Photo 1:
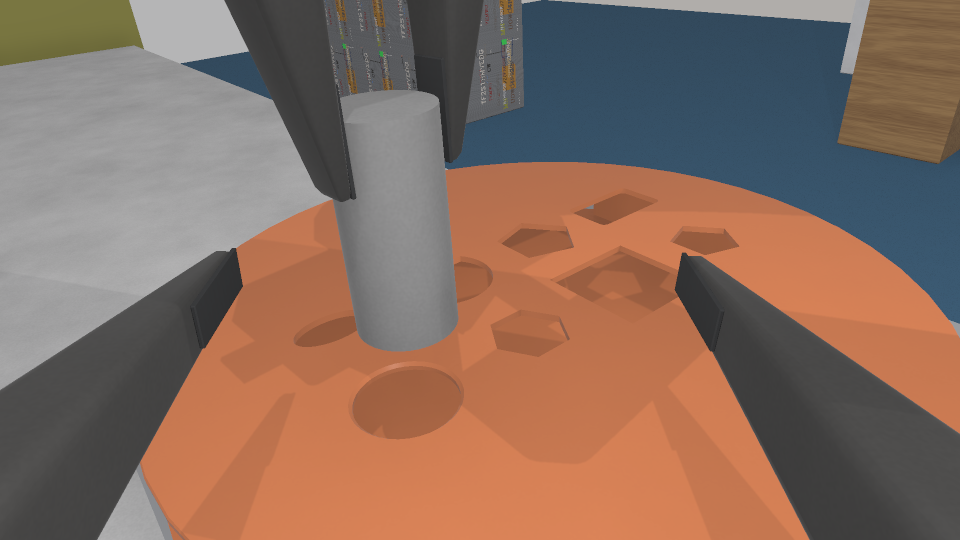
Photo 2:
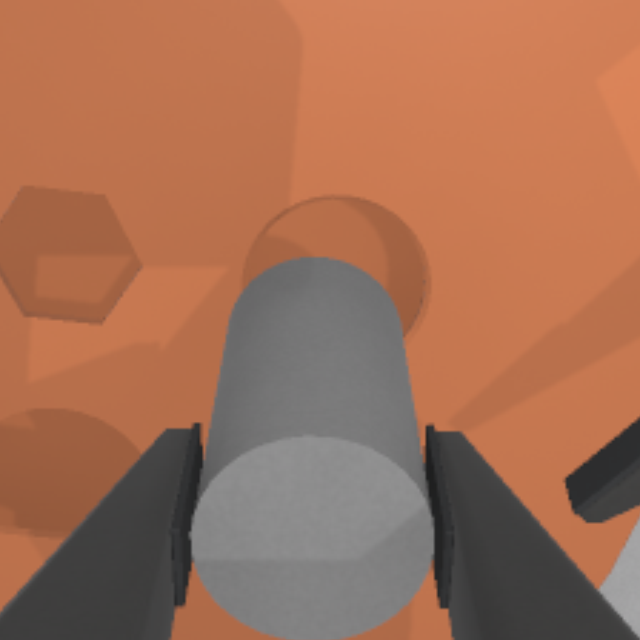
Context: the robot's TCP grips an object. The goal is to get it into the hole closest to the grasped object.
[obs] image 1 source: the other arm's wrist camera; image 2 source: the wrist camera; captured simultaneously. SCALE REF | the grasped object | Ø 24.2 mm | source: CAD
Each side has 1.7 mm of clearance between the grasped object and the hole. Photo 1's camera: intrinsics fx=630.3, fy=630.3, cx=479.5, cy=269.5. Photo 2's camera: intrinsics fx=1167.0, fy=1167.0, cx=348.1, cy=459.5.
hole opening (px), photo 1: (406, 397)
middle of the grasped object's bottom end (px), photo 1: (407, 320)
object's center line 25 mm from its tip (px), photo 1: (395, 226)
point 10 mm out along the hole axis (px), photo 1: (401, 365)
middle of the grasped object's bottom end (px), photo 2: (314, 340)
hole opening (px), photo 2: (336, 288)
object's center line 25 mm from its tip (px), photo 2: (314, 422)
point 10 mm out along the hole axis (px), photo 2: (337, 312)
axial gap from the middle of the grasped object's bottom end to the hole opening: 22 mm
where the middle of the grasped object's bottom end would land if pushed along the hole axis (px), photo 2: (315, 285)
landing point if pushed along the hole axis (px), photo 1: (417, 391)
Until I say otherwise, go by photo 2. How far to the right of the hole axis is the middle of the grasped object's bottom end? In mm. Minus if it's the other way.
-3
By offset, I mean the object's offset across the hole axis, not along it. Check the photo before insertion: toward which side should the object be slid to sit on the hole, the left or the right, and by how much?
The right, 3 mm
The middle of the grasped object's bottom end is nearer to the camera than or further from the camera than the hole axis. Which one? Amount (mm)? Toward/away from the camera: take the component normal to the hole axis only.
nearer, 1 mm
